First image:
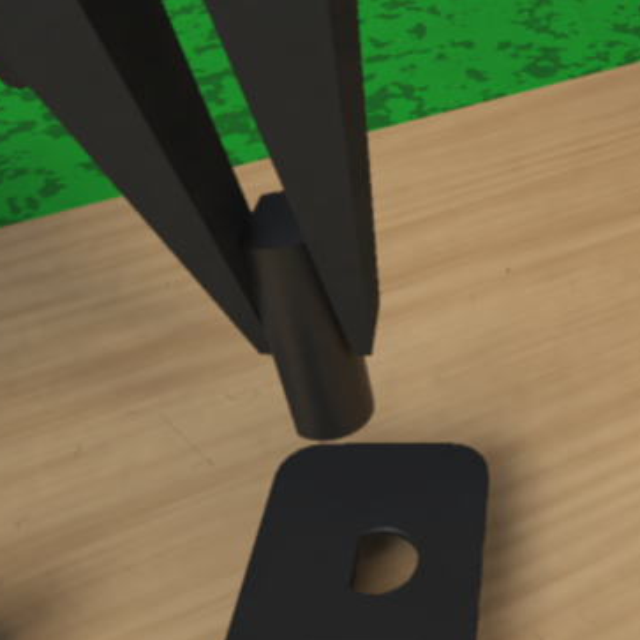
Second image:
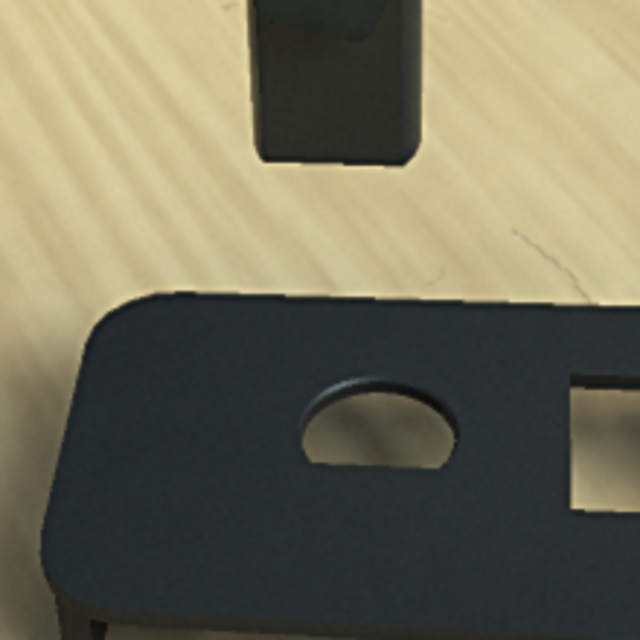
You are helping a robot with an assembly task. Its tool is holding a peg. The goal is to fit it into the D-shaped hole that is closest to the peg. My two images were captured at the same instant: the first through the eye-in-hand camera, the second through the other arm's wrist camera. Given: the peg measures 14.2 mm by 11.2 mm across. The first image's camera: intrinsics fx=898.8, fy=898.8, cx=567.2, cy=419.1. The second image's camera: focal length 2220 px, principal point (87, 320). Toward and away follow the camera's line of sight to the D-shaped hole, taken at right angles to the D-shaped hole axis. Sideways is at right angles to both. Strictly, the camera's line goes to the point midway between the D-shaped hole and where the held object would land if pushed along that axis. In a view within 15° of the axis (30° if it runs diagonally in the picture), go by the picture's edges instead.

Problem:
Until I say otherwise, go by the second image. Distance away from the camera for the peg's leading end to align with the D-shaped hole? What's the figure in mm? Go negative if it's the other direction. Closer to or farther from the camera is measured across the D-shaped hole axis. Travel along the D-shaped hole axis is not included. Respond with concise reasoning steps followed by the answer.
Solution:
The second image: tip at (337, 135), D-shaped hole at (377, 431)
The first image: tip at (330, 409), D-shaped hole at (378, 560)
Let g be the gap along the axis, d the offset away from the second image's camera, and s the offset to the right in the second image
s ≈ -3.2 mm
In the second image it looks 24.9 mm out along the axis: 0.72 g + 0.7 d + 0.01 s = 24.9
In the first image it looks -1.2 mm across the axis (right is positive): 0.96 d - 0.27 s = -1.2
Solving: g = 36.7 mm, d = -2.2 mm
Answer: 2.2
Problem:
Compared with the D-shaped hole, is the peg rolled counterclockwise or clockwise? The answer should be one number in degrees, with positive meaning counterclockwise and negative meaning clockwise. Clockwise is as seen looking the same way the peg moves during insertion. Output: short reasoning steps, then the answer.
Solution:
Across its tip, its midline runs from (254, 132) to (421, 138)
Matched to the D-shaped hole, that would run from (253, 133) to (421, 137)
So it's rolled about 1° clockwise
Answer: -1
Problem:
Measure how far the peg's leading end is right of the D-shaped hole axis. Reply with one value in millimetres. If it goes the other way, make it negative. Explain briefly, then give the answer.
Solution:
Tip at (337, 135), D-shaped hole at (377, 431)
Gap along the axis ≈ 37.0 mm
Pushed straight in, it lands at (344, 447)
Its miss has a component of 33.7 px left
Scale that way ≈ 10.53 px/mm
Offset = 33.7 / 10.53 = 3.2 mm
Answer: -3.2
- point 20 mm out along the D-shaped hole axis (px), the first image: (360, 491)
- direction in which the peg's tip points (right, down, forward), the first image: [0.00, 0.70, 0.71]
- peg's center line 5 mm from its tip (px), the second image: (336, 87)
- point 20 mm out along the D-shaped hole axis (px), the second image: (376, 271)
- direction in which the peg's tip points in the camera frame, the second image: [0.09, 0.75, 0.66]
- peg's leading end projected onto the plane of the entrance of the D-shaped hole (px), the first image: (367, 547)
